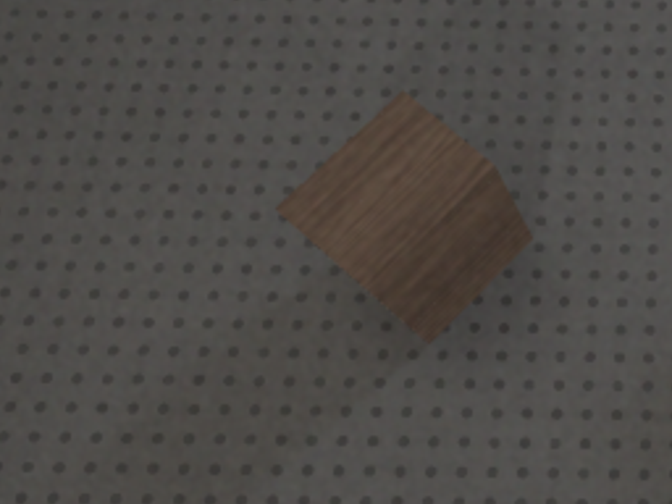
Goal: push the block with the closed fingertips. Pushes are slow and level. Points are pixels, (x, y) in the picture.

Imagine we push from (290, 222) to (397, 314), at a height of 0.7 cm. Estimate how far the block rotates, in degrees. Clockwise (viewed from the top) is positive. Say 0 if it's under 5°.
-40
